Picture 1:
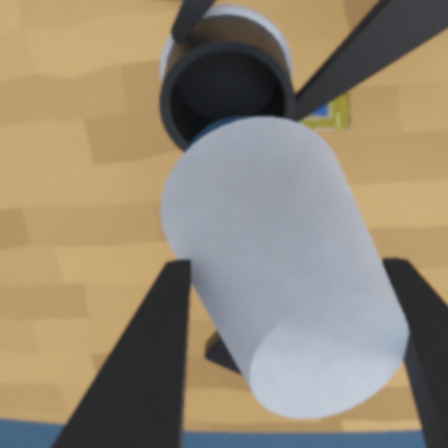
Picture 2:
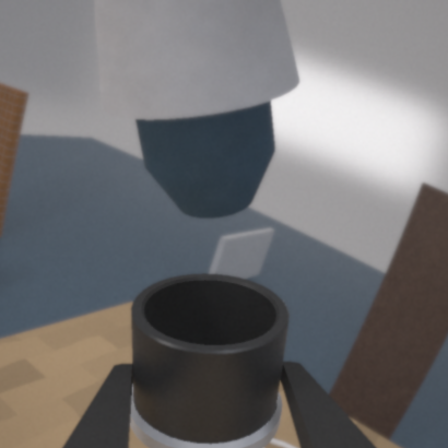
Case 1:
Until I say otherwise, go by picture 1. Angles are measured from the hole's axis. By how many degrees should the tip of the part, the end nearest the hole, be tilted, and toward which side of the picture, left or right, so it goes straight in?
12° to the right
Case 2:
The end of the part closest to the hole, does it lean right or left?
It leans left.
